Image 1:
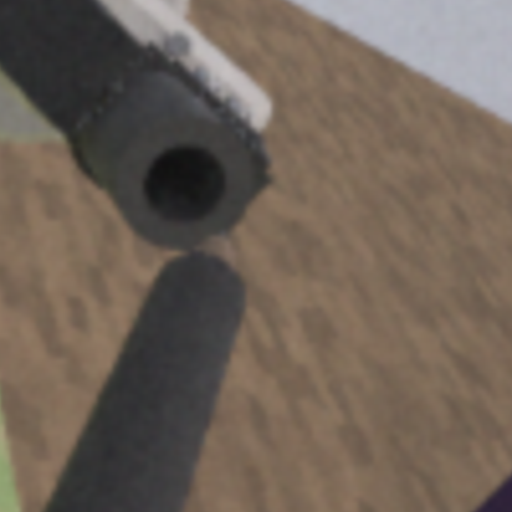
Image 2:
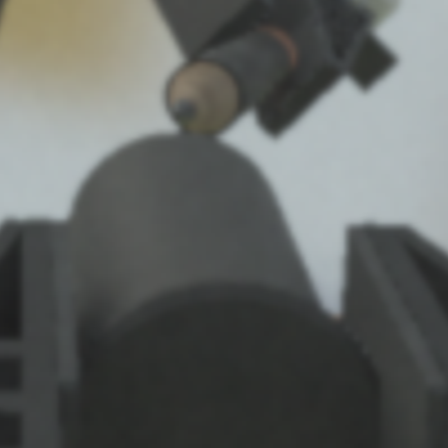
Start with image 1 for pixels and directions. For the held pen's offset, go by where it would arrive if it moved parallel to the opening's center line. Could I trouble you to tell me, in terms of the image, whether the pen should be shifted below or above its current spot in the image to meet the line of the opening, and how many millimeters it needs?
Below, 2 mm
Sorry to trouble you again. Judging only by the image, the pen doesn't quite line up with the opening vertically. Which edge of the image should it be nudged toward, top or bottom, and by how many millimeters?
Bottom, 2 mm
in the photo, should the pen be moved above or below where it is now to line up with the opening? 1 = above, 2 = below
2
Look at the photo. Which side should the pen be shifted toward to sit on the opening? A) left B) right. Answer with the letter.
B
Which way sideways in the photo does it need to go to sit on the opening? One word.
right
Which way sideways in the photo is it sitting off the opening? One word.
left
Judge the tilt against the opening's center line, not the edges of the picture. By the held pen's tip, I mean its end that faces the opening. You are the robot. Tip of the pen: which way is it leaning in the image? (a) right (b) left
a
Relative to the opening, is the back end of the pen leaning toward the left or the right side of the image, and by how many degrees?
Toward the left side, 21 degrees
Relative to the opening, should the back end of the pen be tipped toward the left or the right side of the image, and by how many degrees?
Toward the right side, 21 degrees
